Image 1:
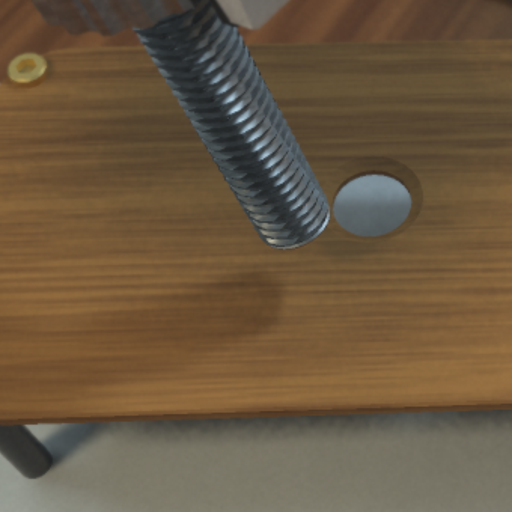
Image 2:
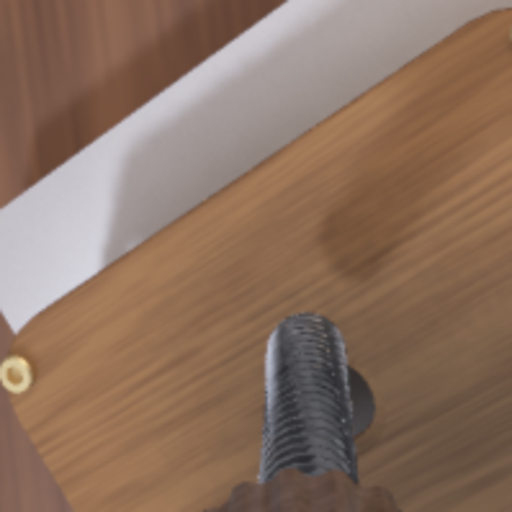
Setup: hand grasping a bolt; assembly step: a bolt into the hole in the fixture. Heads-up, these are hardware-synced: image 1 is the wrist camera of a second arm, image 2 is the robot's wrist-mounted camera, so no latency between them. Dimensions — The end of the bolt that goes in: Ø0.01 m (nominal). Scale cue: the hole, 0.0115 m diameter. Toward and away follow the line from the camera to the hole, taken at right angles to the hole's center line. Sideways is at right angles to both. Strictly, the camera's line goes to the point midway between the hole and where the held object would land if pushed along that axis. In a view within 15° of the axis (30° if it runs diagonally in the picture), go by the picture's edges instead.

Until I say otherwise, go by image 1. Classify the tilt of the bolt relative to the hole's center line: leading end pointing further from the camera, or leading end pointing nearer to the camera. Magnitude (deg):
12° nearer
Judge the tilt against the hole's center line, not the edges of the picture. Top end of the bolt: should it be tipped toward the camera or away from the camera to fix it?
toward
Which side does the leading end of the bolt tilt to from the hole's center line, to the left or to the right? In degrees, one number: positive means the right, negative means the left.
+10
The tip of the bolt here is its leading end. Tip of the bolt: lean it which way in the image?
Left
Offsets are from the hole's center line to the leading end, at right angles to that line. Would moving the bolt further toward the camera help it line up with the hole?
No
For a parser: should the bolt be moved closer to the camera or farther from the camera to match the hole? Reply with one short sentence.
It should be moved farther from the camera.
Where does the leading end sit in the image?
(296, 222)
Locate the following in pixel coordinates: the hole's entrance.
(371, 198)
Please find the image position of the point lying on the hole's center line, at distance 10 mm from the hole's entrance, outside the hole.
(363, 158)
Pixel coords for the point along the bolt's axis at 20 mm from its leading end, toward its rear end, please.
(234, 114)
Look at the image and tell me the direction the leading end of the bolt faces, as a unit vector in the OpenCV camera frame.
[0.20, 0.63, 0.75]
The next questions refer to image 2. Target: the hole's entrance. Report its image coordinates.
(332, 405)
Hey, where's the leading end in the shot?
(306, 348)
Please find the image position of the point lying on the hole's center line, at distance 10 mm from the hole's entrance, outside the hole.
(314, 447)
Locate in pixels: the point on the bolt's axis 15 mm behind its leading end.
(307, 416)
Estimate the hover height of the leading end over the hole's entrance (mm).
12
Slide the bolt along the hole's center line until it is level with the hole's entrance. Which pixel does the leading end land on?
(329, 305)
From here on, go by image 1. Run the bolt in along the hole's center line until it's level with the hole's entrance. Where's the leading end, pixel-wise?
(310, 269)
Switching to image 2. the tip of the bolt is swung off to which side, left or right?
left
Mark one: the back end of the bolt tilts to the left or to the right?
right
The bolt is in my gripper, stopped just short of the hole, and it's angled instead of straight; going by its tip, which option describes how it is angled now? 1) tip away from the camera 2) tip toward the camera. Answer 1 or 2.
1
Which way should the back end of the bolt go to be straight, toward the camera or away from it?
Away from the camera, by 7°.
